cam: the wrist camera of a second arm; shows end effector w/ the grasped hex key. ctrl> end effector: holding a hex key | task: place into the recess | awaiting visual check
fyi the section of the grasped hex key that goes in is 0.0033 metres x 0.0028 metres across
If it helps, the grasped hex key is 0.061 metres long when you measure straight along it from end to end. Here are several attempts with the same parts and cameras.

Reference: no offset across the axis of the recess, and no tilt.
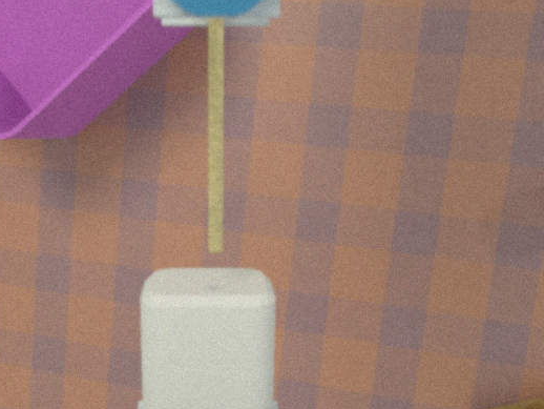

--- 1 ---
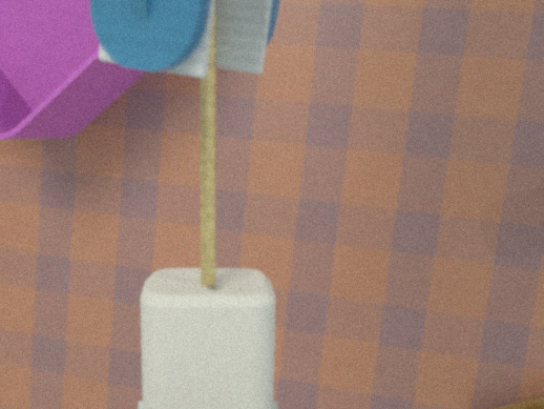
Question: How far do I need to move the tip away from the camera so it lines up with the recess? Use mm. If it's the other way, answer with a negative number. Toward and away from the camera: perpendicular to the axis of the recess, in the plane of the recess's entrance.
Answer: -1.4
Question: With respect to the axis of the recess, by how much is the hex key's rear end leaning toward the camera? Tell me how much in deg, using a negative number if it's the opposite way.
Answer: +2
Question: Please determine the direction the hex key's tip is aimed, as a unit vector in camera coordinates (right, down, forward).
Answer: [0.00, 0.97, 0.26]

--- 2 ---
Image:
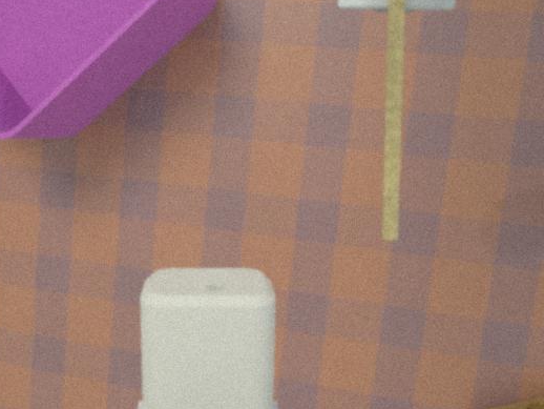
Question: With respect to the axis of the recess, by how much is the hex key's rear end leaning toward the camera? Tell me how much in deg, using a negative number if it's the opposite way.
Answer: +5
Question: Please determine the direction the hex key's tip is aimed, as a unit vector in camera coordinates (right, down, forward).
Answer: [0.05, 0.95, 0.29]

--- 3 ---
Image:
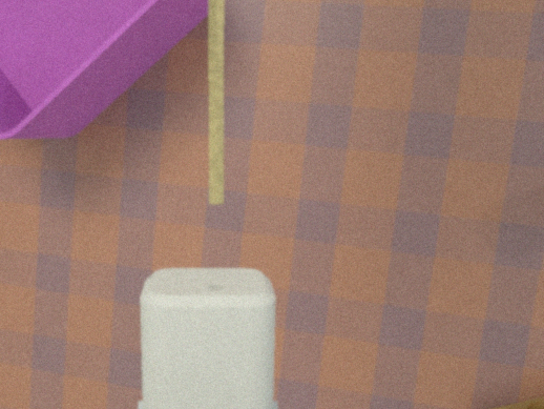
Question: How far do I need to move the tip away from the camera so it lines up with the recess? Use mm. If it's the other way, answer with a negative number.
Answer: 0.0
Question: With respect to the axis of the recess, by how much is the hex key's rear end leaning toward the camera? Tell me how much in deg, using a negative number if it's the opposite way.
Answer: 0
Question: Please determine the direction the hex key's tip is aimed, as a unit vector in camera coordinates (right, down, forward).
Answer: [0.00, 0.98, 0.22]
